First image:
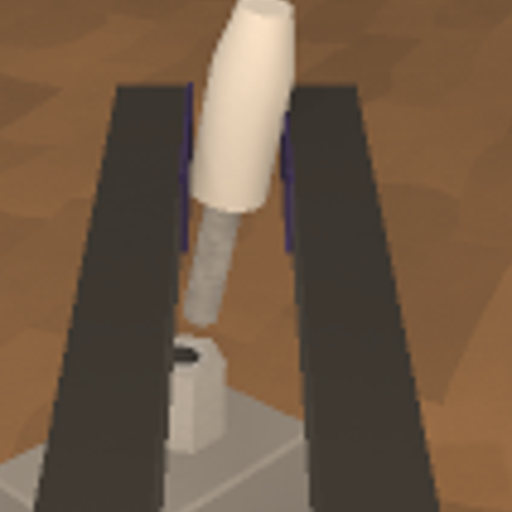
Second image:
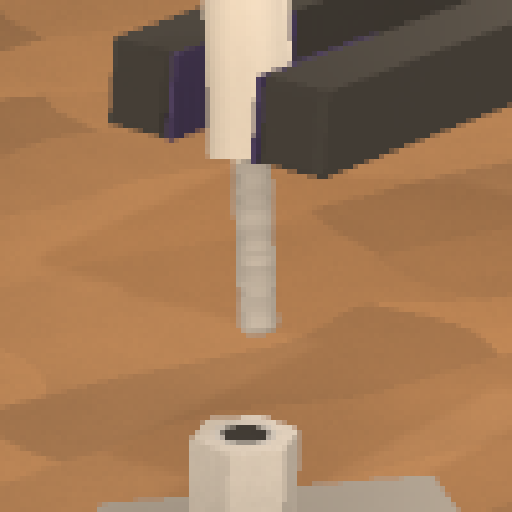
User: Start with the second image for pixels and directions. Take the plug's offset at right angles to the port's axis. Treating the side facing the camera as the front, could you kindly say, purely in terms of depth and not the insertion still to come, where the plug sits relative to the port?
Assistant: Behind it

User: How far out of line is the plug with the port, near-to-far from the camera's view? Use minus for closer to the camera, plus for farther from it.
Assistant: +5.8 mm

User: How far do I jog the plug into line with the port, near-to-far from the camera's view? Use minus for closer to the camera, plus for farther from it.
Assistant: -5.8 mm

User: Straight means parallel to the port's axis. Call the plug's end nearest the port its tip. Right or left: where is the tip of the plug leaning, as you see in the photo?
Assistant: right

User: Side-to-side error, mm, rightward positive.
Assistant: 1.0 mm

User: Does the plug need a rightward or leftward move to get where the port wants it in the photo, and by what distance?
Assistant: Leftward, 1.0 mm

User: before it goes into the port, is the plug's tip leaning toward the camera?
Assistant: yes
